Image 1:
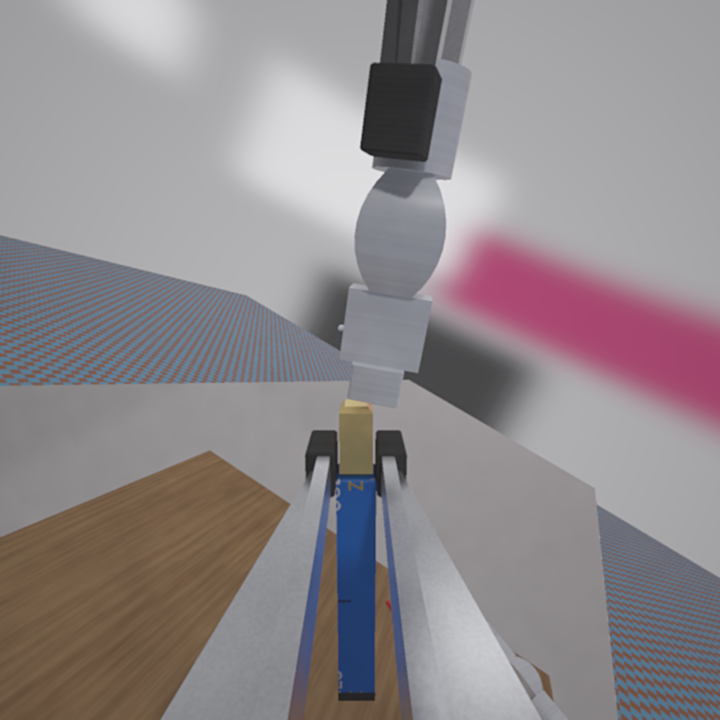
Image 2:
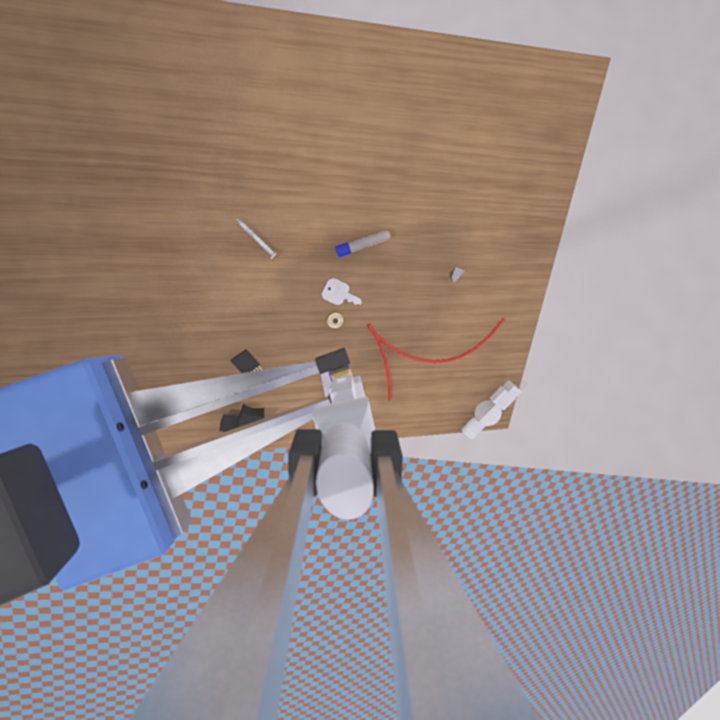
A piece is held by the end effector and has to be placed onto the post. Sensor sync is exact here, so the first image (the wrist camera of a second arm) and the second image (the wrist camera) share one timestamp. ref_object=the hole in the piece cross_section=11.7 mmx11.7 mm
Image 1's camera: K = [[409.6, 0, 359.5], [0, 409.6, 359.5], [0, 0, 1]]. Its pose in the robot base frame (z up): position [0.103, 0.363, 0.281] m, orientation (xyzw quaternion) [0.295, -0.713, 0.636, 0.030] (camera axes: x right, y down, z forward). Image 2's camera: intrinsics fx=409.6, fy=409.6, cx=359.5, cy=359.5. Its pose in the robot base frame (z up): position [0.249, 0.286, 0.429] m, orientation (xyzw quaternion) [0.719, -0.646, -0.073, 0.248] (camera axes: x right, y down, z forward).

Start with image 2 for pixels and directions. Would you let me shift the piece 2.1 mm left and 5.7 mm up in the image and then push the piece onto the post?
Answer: Not yet. Tilt the piece's tail end 5 degrees right and 10 degrees up in the image, pivoting on its leading end. Twist it 7 degrees counterclockwise, as seen from its tail end. Then make that move, and push it straight on.
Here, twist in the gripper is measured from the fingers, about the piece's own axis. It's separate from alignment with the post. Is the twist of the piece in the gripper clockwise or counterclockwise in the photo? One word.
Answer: counterclockwise
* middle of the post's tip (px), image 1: (356, 402)
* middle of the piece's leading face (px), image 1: (374, 394)
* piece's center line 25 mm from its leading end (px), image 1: (386, 322)
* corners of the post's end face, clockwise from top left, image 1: (345, 399), (367, 399), (367, 406), (344, 406)
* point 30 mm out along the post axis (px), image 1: (356, 313)
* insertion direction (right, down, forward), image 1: [0.00, 0.98, 0.20]
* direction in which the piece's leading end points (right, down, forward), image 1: [-0.14, 0.94, 0.32]
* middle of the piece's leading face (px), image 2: (348, 393)
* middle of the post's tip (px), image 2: (344, 381)
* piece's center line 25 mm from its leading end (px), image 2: (347, 409)
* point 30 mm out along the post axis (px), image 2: (347, 389)
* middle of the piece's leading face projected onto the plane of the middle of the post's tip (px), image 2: (347, 392)
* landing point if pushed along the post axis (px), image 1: (374, 402)
